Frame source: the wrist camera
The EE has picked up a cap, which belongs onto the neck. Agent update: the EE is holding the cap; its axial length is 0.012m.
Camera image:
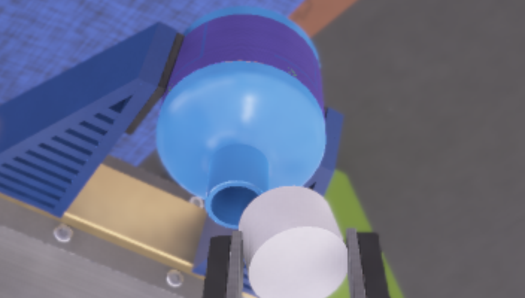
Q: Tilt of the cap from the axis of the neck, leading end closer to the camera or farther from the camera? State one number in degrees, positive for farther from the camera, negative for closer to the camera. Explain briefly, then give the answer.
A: Leading end at [285, 224]
10 mm back along its center line: [296, 259]
If it were straight, that would be at [285, 264]
The difference has a component of 4.5 px closer to the camera
At about 4.12 px/mm, that's 4.5 / 4.12 = 1.1 mm
Its rear end leans asin(1.1 / 10) = 6° that way, so its leading end points farther from the camera
So: 6
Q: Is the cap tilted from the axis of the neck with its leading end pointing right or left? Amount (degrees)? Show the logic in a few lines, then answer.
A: Leading end at [285, 224]
10 mm back along its center line: [296, 259]
If it were straight, that would be at [285, 264]
The difference has a component of 10.4 px right
At about 5.78 px/mm, that's 10.4 / 5.78 = 1.8 mm
Its rear end leans asin(1.8 / 10) = 10° that way, so its leading end points left
So: Left, 10°
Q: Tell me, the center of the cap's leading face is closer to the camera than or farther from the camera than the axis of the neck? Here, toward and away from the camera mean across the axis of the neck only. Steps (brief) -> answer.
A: Leading end at [285, 224], neck at [236, 206]
Gap along the axis ≈ 3.2 mm
Pushed straight on, it lands at [285, 213]
Its miss has a component of 5.8 px farther from the camera
Scale that way ≈ 4.03 px/mm
Offset = 5.8 / 4.03 = 1.4 mm
So: Farther
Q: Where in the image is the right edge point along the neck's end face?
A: [268, 206]
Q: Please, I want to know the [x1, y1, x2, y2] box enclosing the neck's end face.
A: [205, 181, 268, 229]
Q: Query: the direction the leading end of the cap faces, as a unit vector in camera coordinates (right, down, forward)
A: [-0.18, -0.48, 0.86]
